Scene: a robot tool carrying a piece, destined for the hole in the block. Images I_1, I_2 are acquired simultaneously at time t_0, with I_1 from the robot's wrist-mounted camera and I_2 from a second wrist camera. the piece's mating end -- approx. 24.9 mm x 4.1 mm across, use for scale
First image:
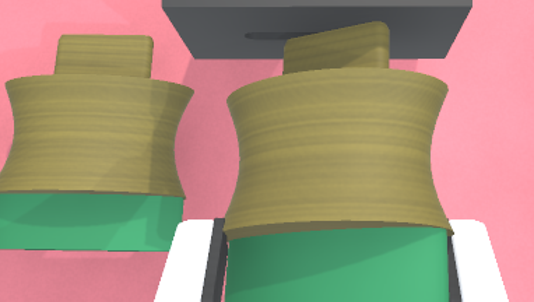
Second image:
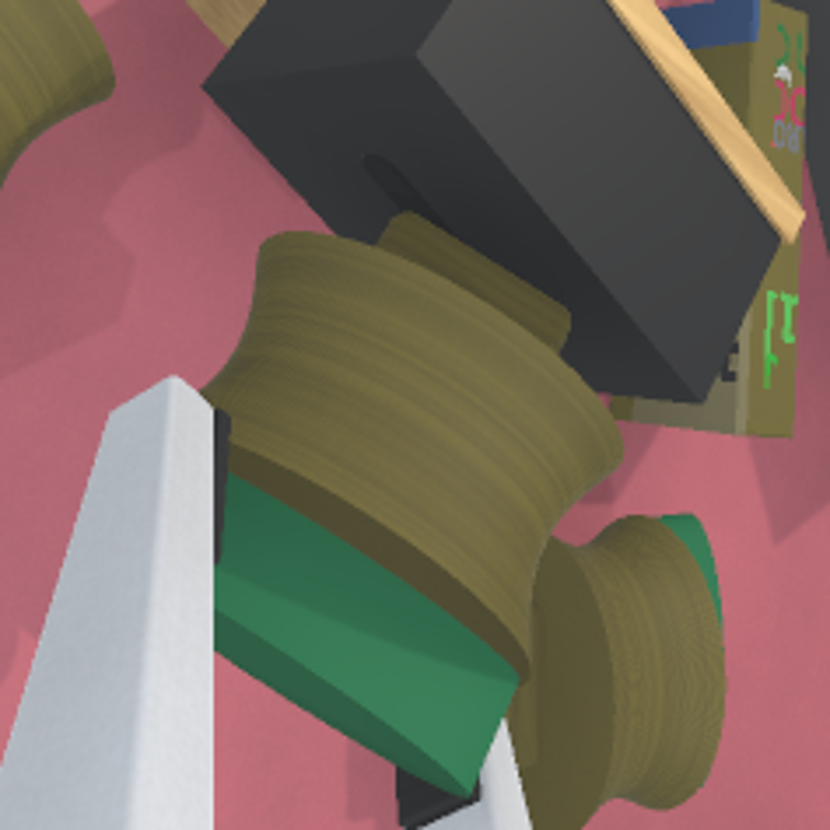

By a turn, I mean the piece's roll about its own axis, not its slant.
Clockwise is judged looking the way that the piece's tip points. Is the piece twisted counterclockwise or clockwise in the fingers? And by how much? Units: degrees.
Counterclockwise, 31.8 degrees

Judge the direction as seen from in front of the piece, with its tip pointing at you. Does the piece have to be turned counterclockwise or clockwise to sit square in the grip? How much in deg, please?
Counterclockwise, 31.8 degrees
